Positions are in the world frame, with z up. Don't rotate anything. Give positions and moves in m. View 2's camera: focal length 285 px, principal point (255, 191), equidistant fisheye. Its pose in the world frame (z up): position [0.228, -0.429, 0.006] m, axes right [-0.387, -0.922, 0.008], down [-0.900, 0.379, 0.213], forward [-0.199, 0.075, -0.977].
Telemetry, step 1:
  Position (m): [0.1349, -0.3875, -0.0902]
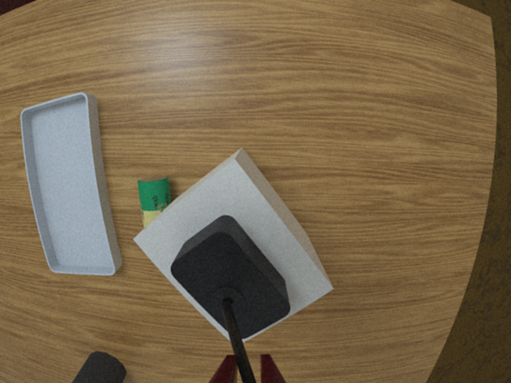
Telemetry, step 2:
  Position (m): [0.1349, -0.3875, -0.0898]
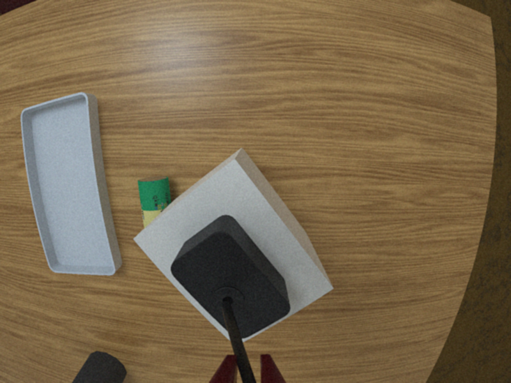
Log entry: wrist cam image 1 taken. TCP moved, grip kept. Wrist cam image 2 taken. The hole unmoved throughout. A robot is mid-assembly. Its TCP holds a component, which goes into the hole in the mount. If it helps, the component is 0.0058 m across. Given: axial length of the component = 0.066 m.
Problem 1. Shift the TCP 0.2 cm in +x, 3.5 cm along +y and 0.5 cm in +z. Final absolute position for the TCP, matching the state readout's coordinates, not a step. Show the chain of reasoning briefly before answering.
Now at [0.1349, -0.3875, -0.0898]
Move by [0.0020, 0.0350, 0.0050]
x: 0.1349 + 0.0020 = 0.1369
y: -0.3875 + 0.0350 = -0.3525
z: -0.0898 + 0.0050 = -0.0848
Answer: [0.1369, -0.3525, -0.0848]
